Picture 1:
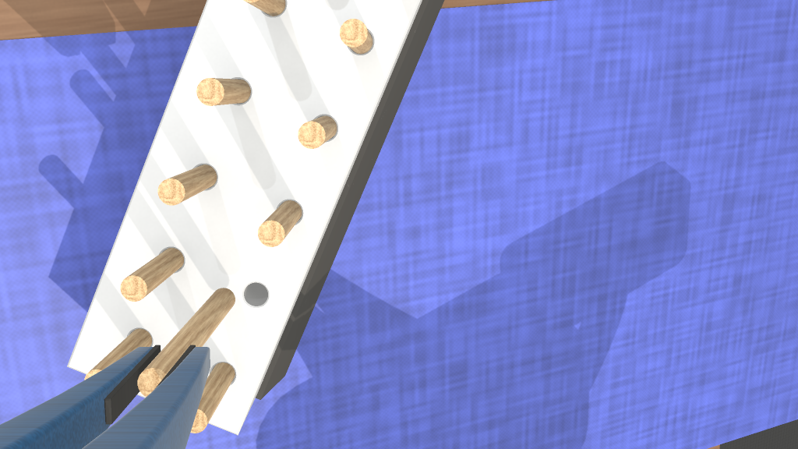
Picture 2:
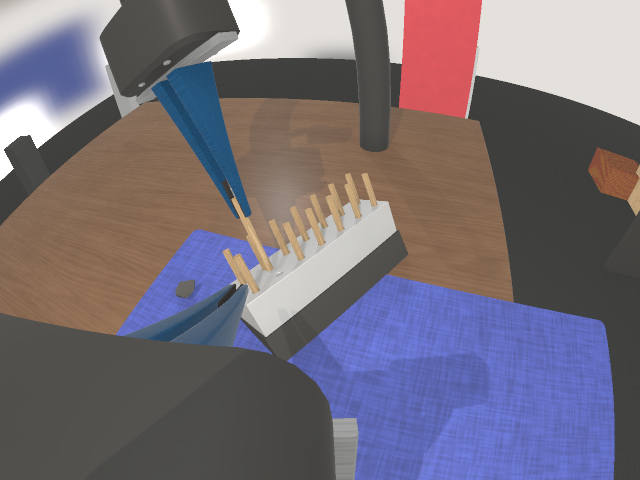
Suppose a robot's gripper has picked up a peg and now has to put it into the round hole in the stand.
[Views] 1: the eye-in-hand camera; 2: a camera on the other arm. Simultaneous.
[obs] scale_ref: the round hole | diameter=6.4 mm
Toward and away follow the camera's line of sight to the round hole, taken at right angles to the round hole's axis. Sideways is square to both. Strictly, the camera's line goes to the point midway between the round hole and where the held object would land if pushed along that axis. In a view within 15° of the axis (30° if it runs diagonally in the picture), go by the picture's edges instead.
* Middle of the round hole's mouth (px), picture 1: (255, 294)
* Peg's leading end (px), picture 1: (223, 299)
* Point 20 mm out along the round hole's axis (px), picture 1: (242, 314)
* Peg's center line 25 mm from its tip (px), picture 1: (202, 325)
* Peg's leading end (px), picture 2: (269, 269)
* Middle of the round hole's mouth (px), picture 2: (279, 274)
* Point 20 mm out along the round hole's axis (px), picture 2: (269, 253)
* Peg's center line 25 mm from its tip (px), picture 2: (256, 243)
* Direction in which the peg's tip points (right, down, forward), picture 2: [0.35, 0.85, 0.41]
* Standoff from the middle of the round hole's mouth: 4.9 mm
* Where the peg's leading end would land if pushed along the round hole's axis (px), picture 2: (272, 274)
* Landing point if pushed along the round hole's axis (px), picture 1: (227, 294)
